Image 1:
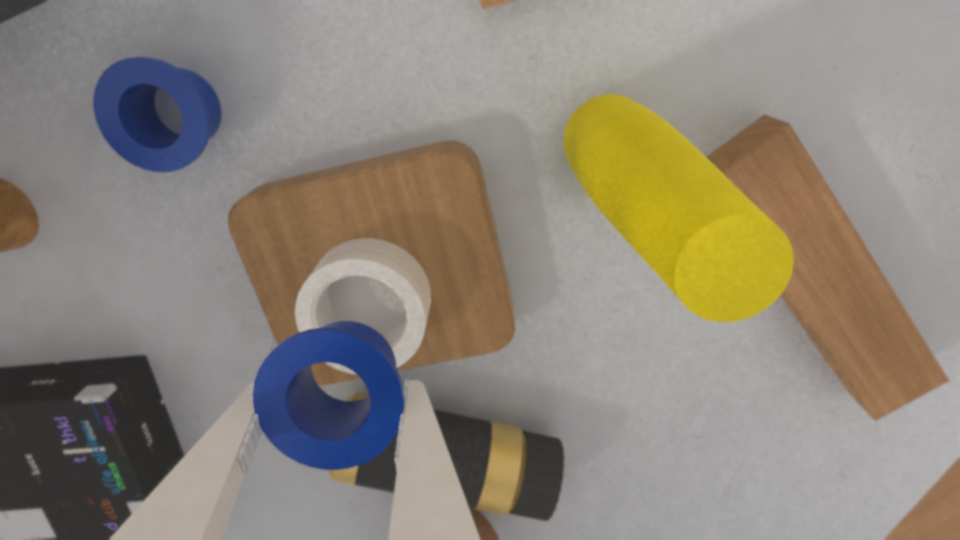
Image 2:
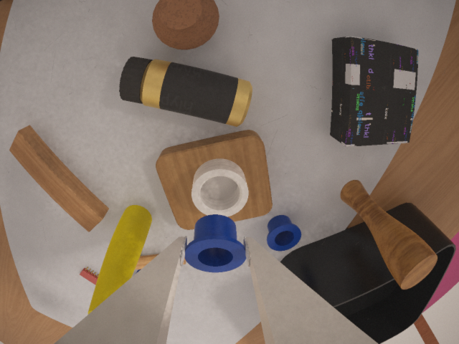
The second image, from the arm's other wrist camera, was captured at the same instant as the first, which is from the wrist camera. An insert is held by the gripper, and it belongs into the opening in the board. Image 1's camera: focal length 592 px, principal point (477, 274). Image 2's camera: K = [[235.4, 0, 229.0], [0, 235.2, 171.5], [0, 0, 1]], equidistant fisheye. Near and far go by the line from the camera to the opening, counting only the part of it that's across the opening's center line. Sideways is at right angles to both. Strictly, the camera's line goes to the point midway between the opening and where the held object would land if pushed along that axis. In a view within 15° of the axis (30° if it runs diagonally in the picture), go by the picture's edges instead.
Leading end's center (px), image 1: (348, 366)
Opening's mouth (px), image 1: (360, 319)
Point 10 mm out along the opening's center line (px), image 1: (352, 338)
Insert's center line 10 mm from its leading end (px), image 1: (337, 385)
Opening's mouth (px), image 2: (220, 195)
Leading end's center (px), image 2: (215, 228)
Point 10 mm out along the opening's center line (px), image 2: (220, 204)
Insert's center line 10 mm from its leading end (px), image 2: (215, 244)
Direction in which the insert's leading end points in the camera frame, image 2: [-0.04, -0.59, 0.81]
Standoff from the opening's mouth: 27 mm
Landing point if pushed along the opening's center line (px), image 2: (214, 199)
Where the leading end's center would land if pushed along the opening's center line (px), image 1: (371, 309)
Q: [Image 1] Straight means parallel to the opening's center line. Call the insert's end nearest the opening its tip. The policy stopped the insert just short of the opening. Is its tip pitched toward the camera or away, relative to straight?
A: Its tip is pitched away from the camera.
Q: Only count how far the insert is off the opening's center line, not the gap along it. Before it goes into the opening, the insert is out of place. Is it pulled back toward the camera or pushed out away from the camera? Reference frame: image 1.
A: Pulled back
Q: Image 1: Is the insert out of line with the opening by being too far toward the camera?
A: Yes
